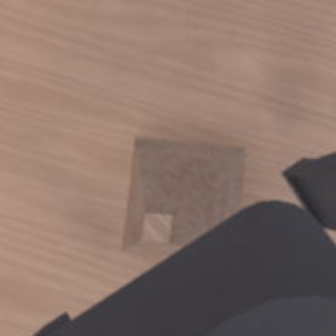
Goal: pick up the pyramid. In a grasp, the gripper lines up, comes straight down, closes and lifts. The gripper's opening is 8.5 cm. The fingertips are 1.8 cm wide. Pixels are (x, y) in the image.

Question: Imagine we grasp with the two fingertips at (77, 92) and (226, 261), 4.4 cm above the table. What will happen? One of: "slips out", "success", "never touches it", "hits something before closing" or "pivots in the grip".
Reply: success
